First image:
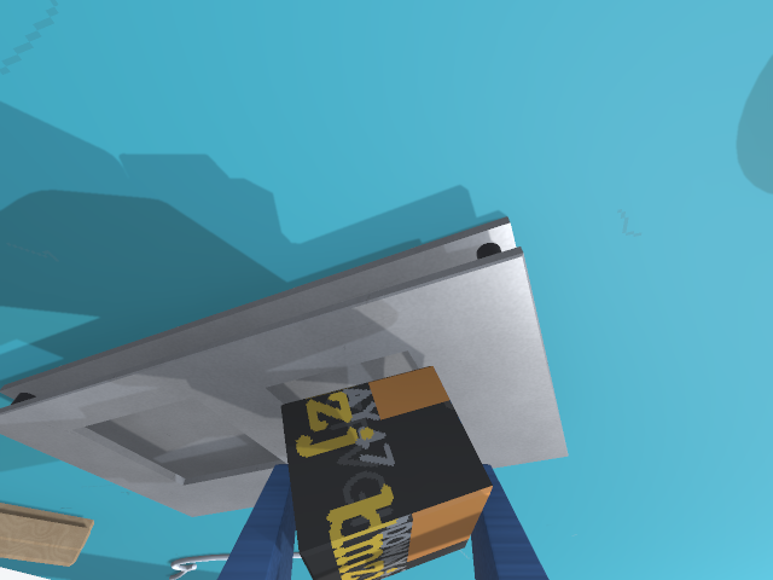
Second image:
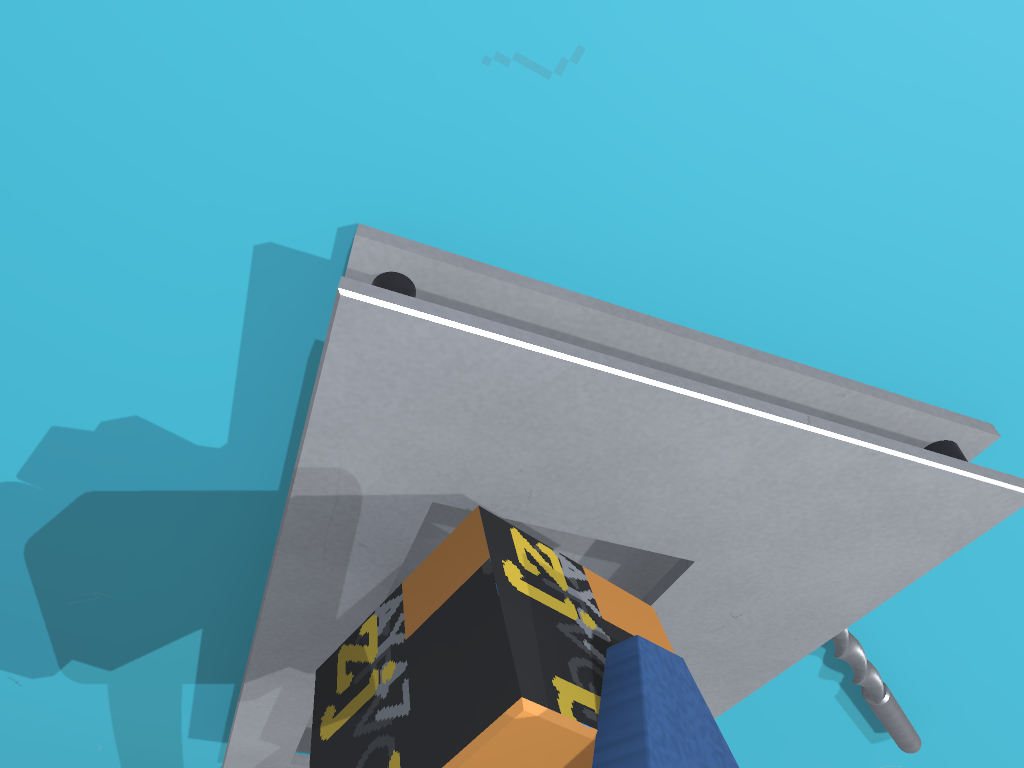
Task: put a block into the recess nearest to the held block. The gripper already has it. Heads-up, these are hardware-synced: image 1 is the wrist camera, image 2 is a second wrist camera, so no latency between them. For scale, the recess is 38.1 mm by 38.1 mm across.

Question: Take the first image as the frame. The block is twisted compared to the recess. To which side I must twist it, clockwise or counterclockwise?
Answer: Counterclockwise

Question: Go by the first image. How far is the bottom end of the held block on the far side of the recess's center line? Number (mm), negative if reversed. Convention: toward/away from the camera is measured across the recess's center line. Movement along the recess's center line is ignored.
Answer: -5.3

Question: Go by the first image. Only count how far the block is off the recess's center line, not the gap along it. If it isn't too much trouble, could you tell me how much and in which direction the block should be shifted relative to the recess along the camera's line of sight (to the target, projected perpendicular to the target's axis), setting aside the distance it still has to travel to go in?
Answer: 5.3 mm away from the camera

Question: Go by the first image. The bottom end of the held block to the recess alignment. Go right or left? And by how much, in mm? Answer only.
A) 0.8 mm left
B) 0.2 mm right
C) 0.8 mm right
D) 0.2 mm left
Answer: C

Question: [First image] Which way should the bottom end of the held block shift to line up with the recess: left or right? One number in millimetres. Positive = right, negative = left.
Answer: 0.8

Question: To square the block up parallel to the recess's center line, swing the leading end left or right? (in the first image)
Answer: Right

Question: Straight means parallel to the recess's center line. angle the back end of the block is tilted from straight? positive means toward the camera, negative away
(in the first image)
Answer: +2°
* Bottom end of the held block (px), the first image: (362, 422)
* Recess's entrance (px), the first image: (366, 408)
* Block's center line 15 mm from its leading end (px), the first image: (380, 483)
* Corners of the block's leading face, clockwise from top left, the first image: (284, 404), (429, 366), (420, 436), (305, 471)
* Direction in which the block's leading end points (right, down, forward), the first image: [-0.30, -0.64, 0.71]
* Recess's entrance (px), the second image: (519, 601)
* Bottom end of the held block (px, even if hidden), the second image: (489, 634)
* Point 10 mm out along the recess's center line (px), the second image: (519, 667)
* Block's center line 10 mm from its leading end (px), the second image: (502, 696)
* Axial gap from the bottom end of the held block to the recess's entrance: 6.8 mm
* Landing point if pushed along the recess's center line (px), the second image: (491, 590)
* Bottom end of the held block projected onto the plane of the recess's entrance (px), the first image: (363, 398)
